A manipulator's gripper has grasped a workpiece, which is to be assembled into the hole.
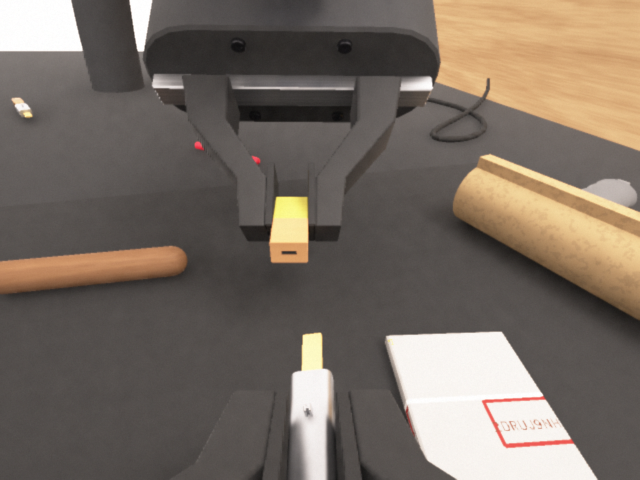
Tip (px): (312, 335)
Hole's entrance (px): (289, 252)
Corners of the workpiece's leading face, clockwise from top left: (302, 334), (320, 332), (321, 335), (303, 337)
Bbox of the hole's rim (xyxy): [281, 251, 296, 254]
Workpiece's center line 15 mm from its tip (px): (312, 397)
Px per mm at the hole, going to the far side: 2.6
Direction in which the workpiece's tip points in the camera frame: [-0.02, -0.63, 0.78]
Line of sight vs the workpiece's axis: 53 deg
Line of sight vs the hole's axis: 41 deg
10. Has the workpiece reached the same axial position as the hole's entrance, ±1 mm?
No
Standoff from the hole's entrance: 28 mm
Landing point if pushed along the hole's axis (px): (312, 254)
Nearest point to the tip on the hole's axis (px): (283, 333)
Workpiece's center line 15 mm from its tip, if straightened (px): (312, 397)
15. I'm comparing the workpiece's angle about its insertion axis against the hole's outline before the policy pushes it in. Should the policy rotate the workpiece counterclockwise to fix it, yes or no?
No.
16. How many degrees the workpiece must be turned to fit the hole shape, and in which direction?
10° clockwise
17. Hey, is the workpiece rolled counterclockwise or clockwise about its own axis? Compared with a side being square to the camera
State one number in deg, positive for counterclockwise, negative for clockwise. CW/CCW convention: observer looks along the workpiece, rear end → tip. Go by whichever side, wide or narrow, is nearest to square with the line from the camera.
10
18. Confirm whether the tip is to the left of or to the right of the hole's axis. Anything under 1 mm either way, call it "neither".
Right
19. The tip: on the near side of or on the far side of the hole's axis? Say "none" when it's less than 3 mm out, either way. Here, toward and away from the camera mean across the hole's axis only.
none
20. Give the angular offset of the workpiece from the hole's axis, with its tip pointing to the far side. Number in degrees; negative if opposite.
0
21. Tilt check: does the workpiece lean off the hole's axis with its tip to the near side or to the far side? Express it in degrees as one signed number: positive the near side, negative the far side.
0
